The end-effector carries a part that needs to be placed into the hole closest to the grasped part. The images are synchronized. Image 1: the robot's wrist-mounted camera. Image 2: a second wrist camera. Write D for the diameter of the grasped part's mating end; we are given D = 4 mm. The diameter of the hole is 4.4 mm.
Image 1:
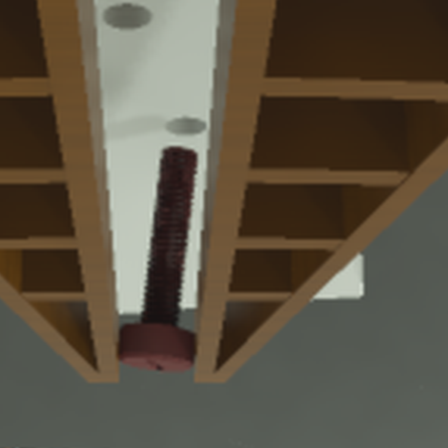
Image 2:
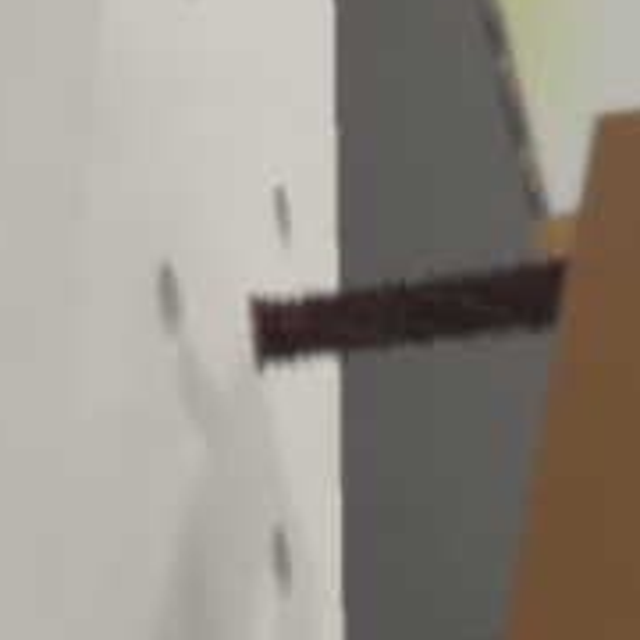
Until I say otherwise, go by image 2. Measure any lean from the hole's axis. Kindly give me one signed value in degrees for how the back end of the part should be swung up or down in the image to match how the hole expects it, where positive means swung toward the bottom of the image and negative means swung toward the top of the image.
-2°
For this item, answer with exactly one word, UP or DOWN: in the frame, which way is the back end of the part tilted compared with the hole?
DOWN
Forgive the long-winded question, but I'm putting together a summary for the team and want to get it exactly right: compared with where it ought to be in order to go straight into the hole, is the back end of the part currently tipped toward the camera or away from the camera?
Away
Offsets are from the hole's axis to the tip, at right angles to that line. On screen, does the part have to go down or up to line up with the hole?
Up
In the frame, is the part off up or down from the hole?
down
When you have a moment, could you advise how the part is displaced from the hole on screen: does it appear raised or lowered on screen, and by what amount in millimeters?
Lowered, 1.7 mm
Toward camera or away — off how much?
1.1 mm toward the camera.
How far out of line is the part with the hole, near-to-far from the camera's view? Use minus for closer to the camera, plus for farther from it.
-1.1 mm
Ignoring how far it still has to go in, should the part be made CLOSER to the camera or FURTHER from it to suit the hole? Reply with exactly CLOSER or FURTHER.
FURTHER
